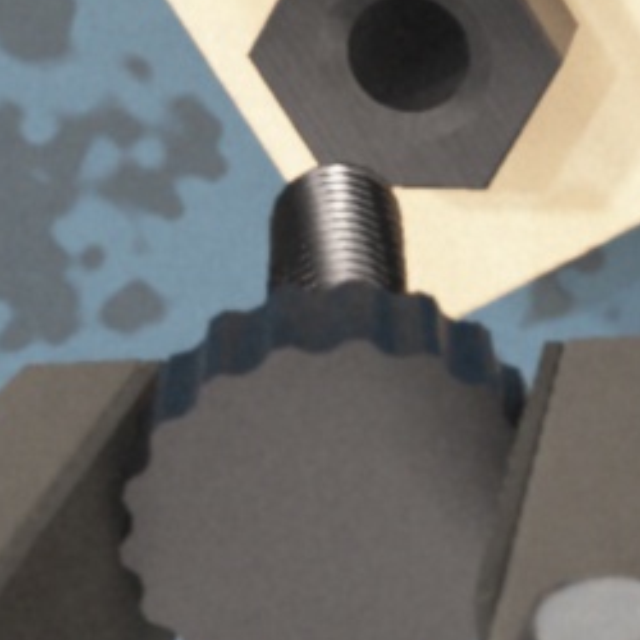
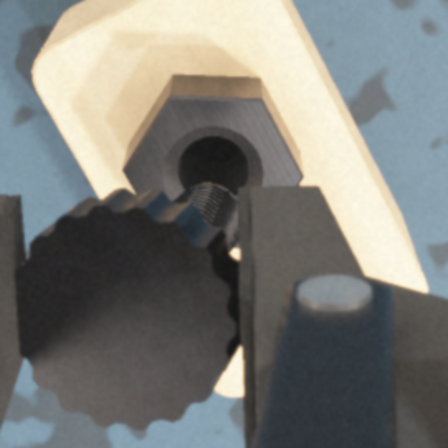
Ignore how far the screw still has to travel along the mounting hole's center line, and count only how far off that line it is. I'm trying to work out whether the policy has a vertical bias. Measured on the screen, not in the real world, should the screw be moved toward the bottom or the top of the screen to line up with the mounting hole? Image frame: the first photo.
Top
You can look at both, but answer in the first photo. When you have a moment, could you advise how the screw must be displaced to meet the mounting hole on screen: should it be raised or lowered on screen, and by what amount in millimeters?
Raised, 3.1 mm
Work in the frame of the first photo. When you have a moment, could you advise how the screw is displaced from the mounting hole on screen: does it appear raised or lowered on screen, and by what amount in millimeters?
Lowered, 3.1 mm
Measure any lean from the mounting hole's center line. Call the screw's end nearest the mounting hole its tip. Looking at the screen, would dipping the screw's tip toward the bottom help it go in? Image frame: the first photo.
Yes
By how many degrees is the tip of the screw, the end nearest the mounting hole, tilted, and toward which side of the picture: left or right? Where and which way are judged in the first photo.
12° to the left
